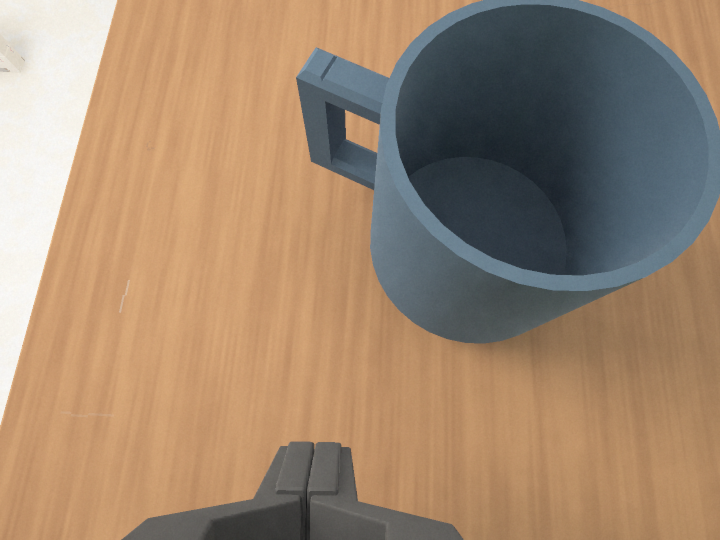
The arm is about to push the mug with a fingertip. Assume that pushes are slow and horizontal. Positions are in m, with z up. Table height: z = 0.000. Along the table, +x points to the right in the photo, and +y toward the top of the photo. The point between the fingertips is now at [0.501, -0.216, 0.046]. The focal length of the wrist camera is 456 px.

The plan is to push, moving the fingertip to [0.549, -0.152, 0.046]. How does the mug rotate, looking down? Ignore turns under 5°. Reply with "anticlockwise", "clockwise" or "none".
anticlockwise

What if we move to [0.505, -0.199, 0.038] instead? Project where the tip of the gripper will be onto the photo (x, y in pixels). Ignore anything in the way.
[332, 410]

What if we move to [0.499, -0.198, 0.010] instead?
[318, 409]

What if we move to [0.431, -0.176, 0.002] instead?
[139, 347]

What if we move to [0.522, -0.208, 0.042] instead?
[393, 446]

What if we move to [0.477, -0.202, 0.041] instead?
[228, 423]

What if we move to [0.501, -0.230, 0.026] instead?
[319, 521]

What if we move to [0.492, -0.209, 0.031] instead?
[288, 448]

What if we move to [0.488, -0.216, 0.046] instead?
[262, 482]
